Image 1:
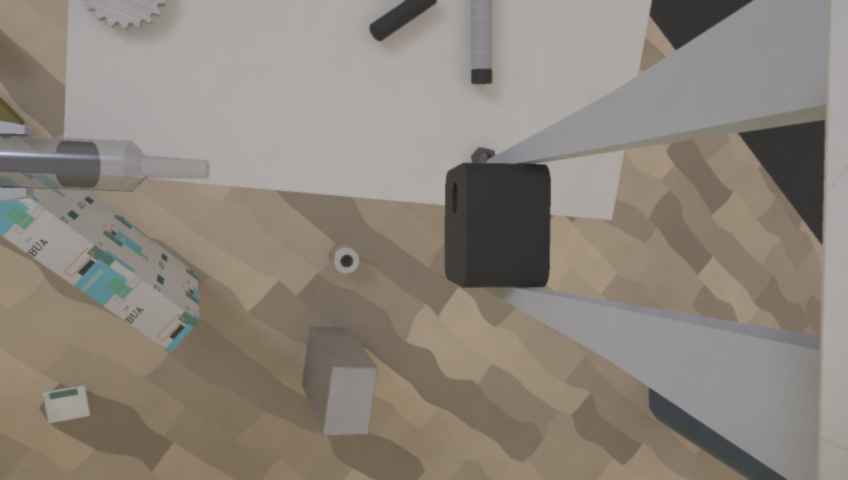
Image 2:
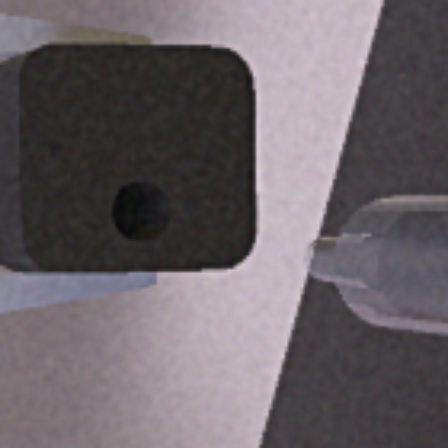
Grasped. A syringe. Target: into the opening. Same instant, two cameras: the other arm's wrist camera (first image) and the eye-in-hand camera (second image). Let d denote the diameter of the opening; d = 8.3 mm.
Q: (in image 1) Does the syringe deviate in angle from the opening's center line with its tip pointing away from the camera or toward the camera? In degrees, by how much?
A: 1 degree away
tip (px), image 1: (207, 169)
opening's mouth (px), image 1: (454, 197)
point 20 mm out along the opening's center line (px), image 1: (377, 196)
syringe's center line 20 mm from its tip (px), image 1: (121, 166)
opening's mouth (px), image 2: (141, 211)
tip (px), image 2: (324, 258)
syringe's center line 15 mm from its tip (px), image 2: (382, 261)
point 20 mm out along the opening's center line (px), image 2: (190, 208)
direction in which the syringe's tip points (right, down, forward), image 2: [-0.31, -0.06, 0.95]
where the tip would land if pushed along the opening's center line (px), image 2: (143, 258)
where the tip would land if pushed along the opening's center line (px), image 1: (454, 173)
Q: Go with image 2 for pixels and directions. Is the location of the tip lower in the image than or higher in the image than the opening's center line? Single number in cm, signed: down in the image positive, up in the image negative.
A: 0.62
